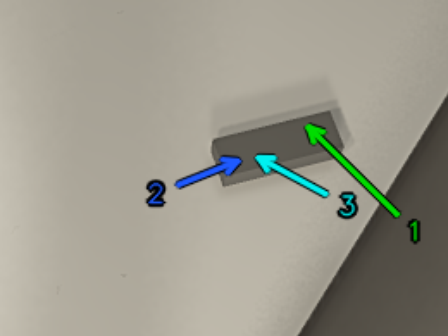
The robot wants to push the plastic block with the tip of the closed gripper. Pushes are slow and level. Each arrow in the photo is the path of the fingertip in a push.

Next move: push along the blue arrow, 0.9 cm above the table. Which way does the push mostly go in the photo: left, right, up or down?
right

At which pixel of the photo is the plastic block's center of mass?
(276, 148)

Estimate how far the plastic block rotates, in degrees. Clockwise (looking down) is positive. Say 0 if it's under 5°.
0
